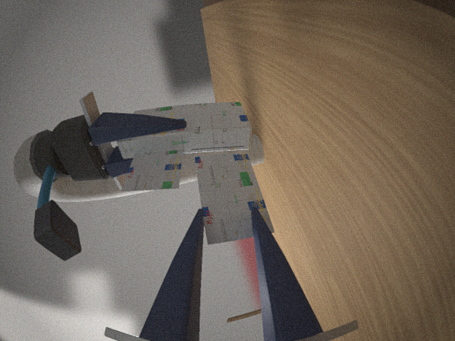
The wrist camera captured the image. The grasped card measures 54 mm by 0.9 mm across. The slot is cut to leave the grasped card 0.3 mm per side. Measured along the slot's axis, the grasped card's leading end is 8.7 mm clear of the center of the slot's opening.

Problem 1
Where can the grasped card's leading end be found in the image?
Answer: (221, 154)
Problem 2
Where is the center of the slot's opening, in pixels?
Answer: (218, 147)
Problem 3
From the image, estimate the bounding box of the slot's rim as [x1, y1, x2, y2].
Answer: [192, 145, 243, 150]
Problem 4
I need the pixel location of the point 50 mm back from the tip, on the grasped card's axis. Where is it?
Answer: (232, 198)
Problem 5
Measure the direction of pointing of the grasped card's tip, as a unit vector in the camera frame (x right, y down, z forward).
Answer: [-0.21, -0.79, 0.58]
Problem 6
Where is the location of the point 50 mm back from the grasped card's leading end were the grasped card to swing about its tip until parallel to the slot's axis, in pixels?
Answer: (227, 193)
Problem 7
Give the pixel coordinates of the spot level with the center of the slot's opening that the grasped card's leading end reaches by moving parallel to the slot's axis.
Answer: (220, 149)
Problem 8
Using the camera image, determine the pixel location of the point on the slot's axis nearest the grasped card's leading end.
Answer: (218, 153)
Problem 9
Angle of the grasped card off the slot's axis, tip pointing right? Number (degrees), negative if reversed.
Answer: -5
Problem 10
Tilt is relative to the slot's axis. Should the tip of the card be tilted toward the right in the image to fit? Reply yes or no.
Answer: yes
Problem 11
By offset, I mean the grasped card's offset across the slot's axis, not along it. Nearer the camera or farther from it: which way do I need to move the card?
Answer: Nearer the camera.
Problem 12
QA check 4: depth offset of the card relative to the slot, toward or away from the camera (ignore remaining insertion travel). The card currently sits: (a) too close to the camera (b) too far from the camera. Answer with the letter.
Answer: b
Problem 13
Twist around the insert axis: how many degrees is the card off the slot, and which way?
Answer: 6°, clockwise
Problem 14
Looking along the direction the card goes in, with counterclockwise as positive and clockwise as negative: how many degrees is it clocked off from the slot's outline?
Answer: -6°
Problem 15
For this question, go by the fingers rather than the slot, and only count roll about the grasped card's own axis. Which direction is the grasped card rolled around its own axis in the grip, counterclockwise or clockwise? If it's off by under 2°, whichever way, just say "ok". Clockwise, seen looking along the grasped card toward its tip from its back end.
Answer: clockwise
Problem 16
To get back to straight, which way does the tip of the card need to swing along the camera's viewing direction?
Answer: Away from the camera
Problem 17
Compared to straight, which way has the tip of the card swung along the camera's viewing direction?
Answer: Toward the camera
